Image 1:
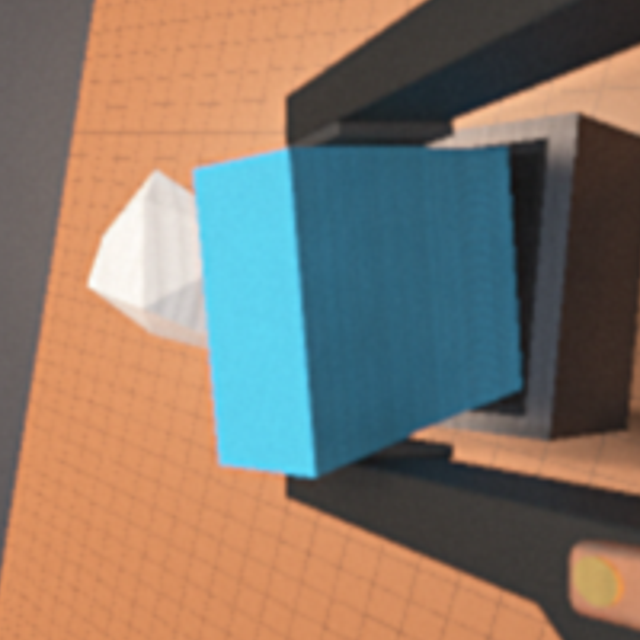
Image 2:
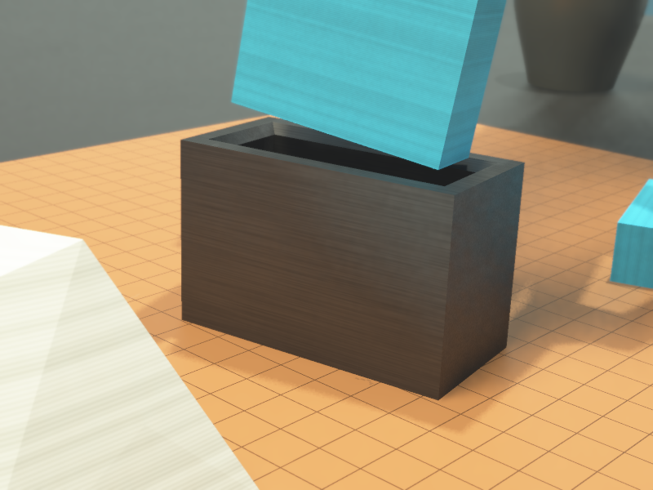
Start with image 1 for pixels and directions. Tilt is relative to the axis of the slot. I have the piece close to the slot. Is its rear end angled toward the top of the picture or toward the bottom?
Bottom
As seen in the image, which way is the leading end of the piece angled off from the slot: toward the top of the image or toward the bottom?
top
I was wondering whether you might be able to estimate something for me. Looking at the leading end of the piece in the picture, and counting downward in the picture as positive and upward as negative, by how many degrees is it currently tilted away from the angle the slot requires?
-8°
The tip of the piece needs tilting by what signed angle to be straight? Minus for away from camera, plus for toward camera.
+4°
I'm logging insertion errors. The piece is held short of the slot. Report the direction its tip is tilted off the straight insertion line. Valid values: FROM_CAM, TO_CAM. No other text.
FROM_CAM
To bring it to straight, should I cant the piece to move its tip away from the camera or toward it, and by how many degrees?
Tip toward the camera, 4°
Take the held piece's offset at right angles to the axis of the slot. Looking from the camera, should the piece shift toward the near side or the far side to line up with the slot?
Far side
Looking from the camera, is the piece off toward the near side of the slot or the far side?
Near side
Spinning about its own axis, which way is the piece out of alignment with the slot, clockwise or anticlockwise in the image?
It's out anticlockwise.
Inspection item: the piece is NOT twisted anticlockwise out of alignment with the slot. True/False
False
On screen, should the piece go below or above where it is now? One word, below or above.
below
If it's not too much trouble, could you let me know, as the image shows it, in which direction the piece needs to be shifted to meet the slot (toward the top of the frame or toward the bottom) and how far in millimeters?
Toward the bottom of the frame, 1 mm
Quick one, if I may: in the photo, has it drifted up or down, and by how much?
Up, 1 mm
